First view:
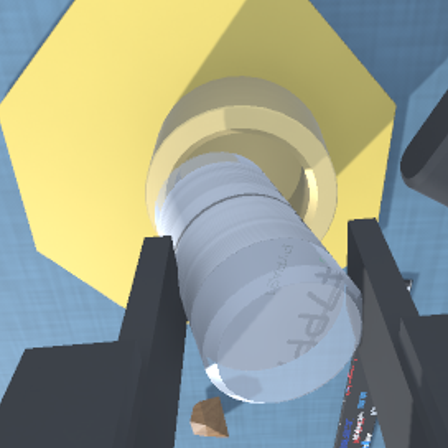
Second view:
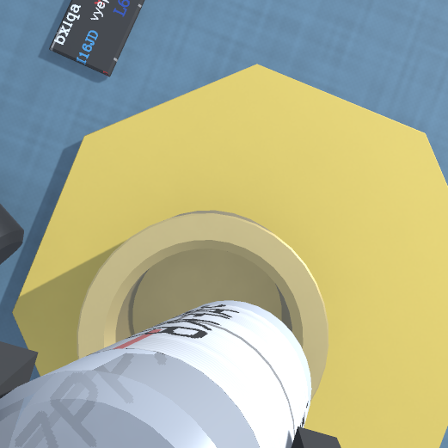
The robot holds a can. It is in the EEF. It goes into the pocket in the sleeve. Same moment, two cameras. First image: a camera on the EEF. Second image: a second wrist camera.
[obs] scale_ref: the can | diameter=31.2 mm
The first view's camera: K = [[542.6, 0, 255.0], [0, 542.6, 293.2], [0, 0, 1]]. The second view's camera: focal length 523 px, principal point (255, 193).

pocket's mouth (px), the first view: (242, 202)
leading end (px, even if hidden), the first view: (213, 207)
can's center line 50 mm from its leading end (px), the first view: (277, 322)
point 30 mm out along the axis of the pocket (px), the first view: (244, 263)
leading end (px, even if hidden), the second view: (232, 380)
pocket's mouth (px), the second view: (204, 339)
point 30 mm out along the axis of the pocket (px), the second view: (197, 392)
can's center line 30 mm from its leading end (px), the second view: (179, 439)
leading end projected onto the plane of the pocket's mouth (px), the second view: (231, 365)
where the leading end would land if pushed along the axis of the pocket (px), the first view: (214, 192)
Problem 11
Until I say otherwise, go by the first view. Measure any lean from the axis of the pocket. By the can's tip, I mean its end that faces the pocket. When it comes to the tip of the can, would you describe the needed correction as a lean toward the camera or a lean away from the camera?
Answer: Toward
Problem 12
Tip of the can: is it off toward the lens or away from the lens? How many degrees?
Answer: Away from the lens, 2.4°
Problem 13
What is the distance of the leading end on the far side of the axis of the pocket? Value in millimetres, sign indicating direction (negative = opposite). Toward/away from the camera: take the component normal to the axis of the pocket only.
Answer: -2.9
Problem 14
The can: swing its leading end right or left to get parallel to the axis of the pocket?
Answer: right
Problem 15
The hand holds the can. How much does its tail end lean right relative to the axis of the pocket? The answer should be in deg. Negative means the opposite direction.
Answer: 15.3
